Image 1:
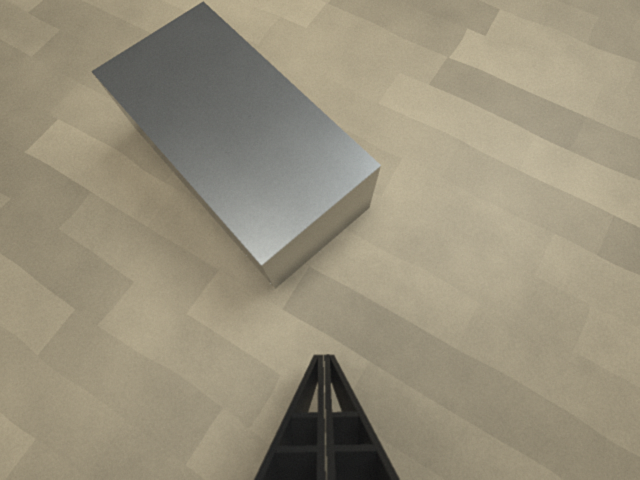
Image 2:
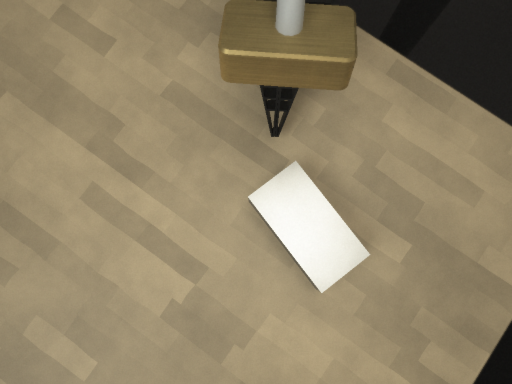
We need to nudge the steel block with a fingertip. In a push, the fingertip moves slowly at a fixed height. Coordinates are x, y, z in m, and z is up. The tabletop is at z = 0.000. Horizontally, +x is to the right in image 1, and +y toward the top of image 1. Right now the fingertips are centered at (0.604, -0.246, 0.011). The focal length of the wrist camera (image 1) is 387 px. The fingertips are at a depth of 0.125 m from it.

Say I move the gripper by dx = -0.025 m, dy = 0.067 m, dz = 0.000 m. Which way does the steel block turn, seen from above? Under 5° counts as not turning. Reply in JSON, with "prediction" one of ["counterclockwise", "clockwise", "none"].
{"prediction": "none"}

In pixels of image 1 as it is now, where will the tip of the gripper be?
(257, 179)

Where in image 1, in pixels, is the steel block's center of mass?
(239, 144)

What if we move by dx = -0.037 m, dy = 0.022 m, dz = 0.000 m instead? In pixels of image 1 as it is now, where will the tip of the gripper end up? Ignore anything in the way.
(216, 297)

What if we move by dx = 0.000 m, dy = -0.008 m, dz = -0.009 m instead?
(325, 390)

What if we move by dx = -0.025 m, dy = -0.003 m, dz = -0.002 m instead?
(247, 376)
